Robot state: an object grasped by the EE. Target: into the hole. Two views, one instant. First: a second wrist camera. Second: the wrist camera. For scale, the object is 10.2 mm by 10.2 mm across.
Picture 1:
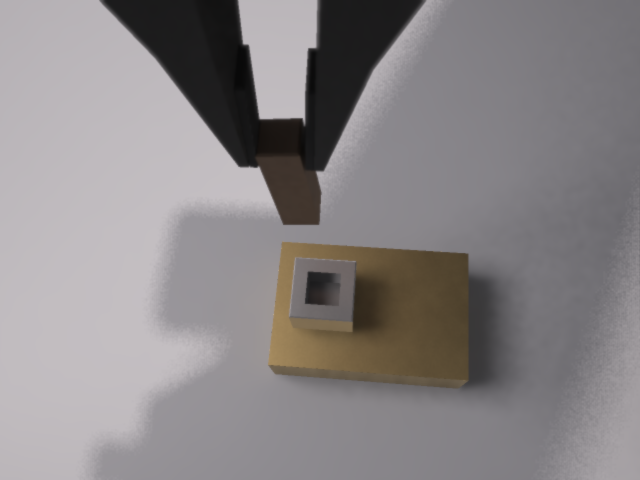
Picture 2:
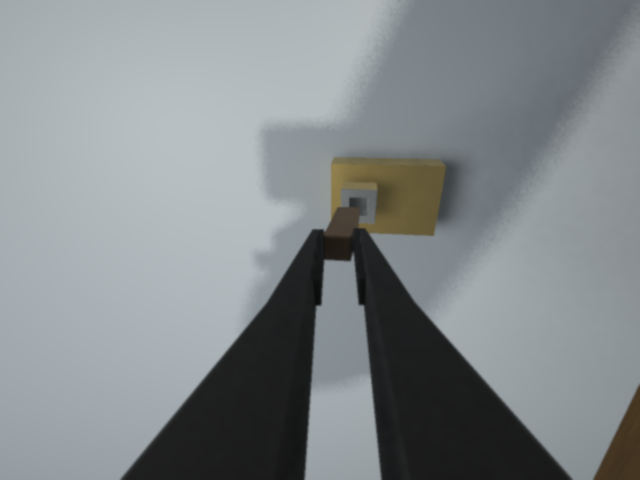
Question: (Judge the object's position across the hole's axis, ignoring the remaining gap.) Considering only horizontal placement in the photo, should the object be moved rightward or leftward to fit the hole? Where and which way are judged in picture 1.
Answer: It should be moved rightward.

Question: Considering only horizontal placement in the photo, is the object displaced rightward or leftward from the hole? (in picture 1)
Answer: It's displaced leftward.

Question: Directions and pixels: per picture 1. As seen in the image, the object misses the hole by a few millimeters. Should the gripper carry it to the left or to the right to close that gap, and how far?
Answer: To the right, 2.3 mm

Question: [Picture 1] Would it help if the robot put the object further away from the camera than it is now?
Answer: No

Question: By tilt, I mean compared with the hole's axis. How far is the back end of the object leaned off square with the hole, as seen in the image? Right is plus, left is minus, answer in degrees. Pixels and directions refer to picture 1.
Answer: -4°

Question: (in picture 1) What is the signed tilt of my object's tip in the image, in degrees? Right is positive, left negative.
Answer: 4°

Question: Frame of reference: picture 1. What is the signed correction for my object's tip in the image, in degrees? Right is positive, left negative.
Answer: -4°

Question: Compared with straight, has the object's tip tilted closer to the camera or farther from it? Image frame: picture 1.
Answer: Closer to the camera.

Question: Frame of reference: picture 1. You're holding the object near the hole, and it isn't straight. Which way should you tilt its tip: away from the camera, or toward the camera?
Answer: away

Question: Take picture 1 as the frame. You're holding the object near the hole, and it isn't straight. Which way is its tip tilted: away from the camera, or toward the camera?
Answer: toward
